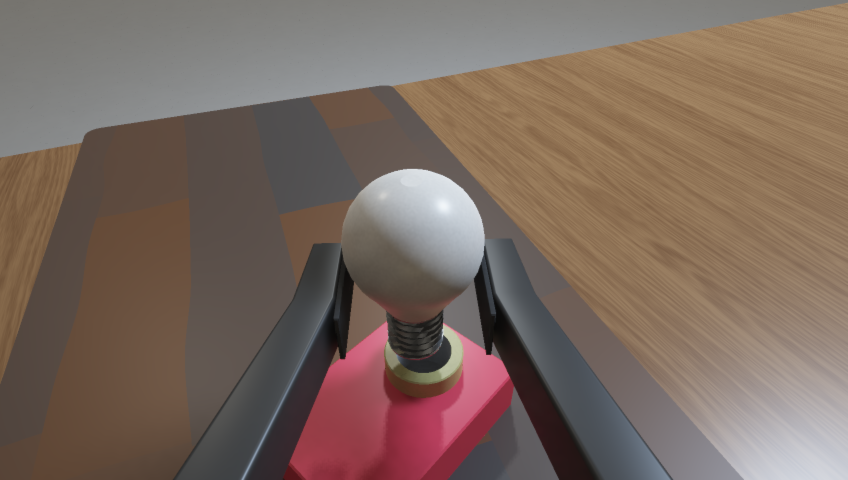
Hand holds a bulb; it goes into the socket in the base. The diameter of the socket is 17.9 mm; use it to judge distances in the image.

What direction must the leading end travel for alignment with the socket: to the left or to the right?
Right
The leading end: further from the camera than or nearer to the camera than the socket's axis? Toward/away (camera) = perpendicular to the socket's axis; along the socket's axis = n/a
Nearer
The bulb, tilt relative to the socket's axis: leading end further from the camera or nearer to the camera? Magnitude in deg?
0°
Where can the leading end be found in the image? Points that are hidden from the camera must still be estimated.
[415, 339]
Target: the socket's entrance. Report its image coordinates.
[423, 349]
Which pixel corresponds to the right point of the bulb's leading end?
[440, 338]
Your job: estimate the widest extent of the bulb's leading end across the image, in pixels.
50 px
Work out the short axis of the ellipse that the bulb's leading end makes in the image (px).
39 px
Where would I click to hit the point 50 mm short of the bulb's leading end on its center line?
[412, 203]
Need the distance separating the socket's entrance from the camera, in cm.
16.2 cm
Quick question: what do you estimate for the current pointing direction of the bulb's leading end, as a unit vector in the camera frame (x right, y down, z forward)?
[0.01, 0.79, 0.62]
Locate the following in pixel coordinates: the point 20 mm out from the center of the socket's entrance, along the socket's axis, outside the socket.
[423, 306]
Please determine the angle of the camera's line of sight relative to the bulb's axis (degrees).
40°
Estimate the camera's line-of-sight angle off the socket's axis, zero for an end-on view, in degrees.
39°
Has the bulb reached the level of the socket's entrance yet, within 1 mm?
No
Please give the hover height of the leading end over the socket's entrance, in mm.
9.1 mm
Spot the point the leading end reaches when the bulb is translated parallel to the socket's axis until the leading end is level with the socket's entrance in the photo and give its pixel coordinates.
[416, 357]
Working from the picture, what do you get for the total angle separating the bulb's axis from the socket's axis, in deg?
0°
